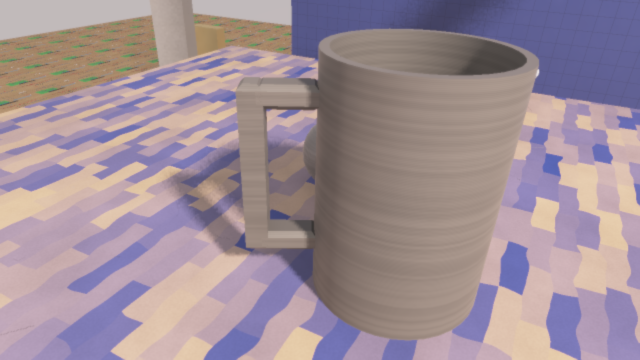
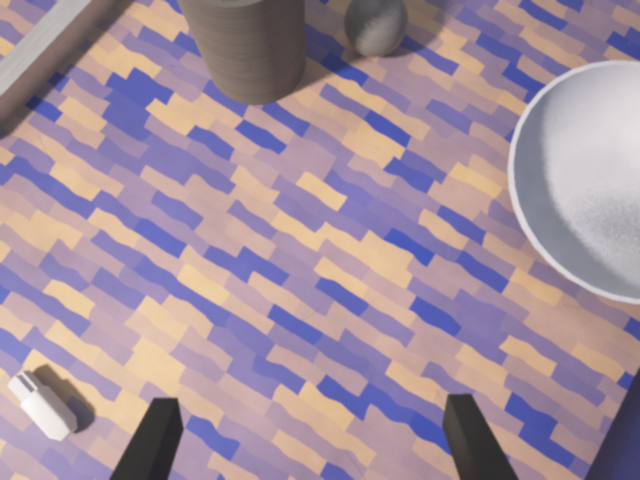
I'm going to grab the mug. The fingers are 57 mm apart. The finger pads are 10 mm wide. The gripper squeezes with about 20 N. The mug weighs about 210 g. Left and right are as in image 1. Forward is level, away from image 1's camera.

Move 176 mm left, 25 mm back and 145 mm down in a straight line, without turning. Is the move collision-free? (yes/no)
no
